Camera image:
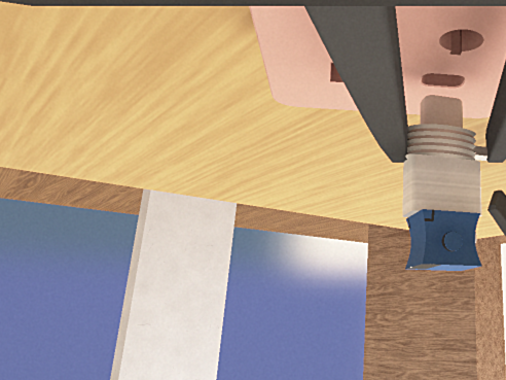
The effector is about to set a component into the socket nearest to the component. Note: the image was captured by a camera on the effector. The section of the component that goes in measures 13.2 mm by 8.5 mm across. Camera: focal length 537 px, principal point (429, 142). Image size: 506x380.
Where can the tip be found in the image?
(441, 101)
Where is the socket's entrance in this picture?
(442, 80)
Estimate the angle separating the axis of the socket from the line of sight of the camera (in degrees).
65°
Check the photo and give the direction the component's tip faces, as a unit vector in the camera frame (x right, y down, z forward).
[0.00, -0.95, 0.32]
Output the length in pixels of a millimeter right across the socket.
3.0
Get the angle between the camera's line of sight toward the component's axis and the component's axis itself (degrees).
67°
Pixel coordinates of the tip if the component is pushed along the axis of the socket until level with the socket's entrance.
(441, 78)
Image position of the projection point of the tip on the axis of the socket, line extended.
(442, 103)
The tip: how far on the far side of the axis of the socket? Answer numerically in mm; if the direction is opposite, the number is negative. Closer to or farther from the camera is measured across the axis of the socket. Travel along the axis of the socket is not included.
-1.6
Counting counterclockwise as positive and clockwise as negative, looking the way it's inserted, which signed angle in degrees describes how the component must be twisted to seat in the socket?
10°
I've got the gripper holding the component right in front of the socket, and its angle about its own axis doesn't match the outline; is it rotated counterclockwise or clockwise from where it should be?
It's rotated 10° clockwise from where it should be.
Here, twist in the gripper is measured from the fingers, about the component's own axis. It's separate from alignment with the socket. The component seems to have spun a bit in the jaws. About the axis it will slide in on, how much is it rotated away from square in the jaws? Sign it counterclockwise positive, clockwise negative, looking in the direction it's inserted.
-20°
